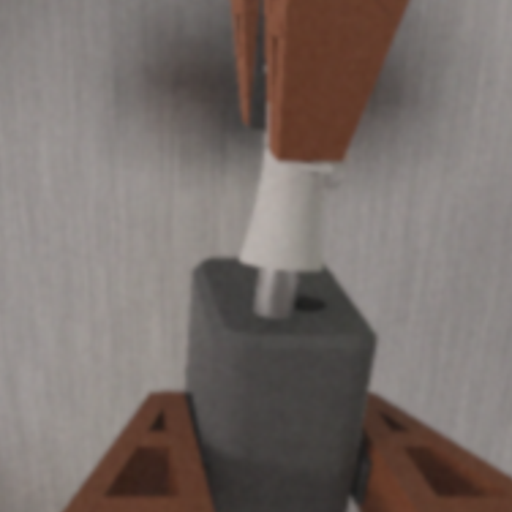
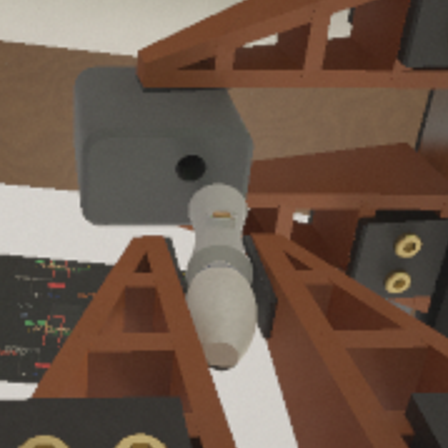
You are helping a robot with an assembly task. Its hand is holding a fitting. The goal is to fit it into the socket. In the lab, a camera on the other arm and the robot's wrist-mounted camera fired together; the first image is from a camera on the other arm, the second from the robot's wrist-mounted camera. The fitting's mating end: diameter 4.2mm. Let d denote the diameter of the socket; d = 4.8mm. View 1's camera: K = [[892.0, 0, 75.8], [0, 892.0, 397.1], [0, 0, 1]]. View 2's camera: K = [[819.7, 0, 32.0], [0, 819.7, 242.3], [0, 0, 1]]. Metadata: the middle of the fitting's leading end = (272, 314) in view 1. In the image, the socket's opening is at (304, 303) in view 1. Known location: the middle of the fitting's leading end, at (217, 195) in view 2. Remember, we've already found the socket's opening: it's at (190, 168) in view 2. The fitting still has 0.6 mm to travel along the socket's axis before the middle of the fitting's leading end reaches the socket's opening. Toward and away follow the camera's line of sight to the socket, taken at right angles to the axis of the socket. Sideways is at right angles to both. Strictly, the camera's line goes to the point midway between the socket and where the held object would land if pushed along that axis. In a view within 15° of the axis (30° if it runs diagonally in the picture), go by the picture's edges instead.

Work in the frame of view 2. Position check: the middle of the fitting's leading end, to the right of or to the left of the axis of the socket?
right
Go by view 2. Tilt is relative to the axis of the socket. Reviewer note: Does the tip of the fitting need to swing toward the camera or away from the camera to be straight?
The tip needs to swing 9° toward the camera.
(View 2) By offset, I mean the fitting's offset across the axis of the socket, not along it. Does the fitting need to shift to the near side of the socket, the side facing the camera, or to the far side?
near
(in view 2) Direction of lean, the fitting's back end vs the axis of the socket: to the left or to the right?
left
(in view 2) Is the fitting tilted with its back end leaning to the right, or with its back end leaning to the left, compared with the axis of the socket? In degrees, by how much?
8 deg left
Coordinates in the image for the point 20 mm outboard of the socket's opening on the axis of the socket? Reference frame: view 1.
(328, 121)
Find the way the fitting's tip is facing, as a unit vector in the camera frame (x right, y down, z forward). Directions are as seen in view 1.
[-0.09, 0.95, 0.30]
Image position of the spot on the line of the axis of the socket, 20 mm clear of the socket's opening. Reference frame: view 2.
(215, 238)
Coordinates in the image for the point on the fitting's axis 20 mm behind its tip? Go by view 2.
(218, 256)
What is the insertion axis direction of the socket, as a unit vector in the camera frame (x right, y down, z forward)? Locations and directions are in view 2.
[0.00, -0.54, 0.84]
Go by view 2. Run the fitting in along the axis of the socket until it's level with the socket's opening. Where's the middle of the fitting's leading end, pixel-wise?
(216, 193)
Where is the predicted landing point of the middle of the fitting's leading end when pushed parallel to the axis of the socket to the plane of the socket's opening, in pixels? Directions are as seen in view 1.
(272, 319)
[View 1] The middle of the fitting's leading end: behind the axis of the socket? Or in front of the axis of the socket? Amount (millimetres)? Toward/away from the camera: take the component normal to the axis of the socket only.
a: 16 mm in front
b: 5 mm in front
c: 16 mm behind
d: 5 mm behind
b
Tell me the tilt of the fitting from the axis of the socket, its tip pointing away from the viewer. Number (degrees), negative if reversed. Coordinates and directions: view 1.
-12
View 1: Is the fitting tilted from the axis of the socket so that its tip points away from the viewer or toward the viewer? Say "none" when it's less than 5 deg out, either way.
toward
